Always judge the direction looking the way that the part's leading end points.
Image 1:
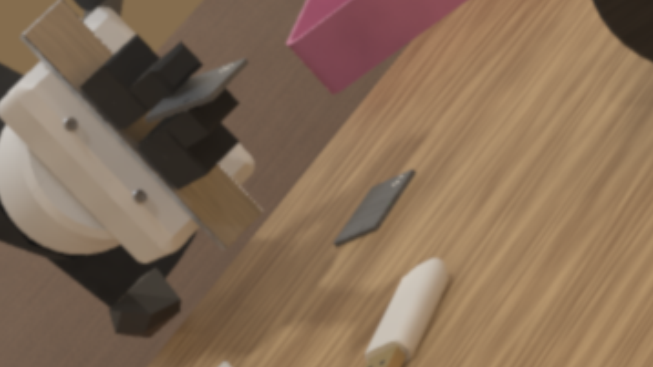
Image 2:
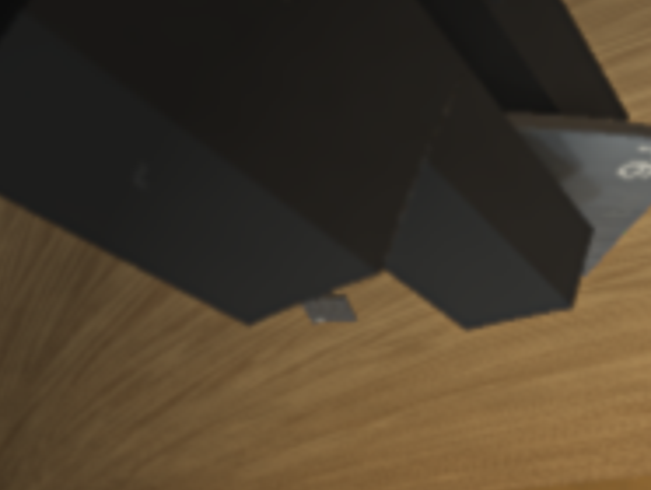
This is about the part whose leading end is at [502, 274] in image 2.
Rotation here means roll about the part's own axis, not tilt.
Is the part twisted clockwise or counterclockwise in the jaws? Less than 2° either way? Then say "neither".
Counterclockwise
